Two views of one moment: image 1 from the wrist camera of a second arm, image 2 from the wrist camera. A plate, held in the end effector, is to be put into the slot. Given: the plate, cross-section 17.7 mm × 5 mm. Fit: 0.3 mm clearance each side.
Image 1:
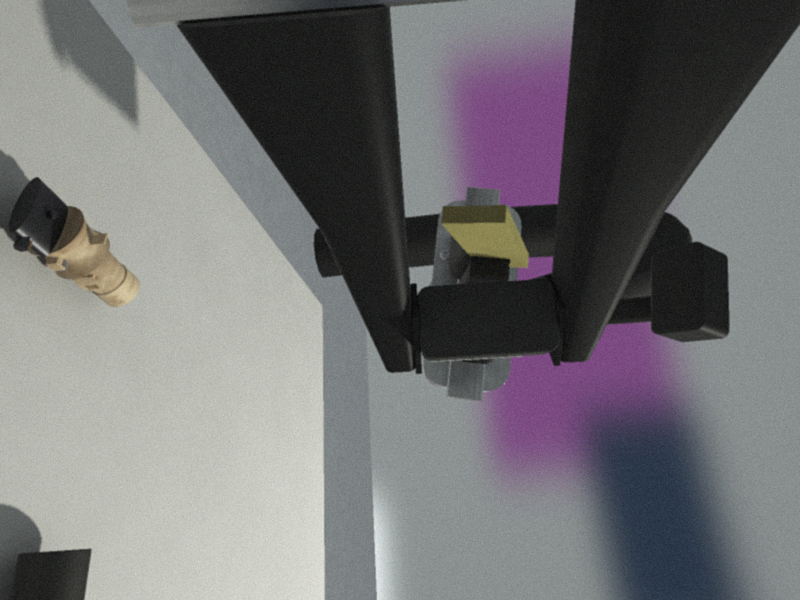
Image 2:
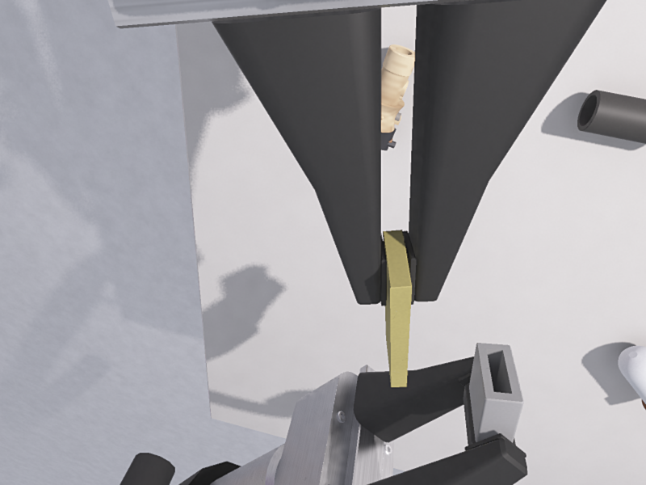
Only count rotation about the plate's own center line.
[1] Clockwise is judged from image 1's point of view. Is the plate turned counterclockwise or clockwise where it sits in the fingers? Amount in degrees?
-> counterclockwise, 1 degree

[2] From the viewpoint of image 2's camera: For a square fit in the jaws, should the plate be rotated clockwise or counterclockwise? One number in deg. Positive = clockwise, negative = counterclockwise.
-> -1

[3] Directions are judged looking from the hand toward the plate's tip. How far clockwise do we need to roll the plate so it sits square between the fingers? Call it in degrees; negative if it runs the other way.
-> -1
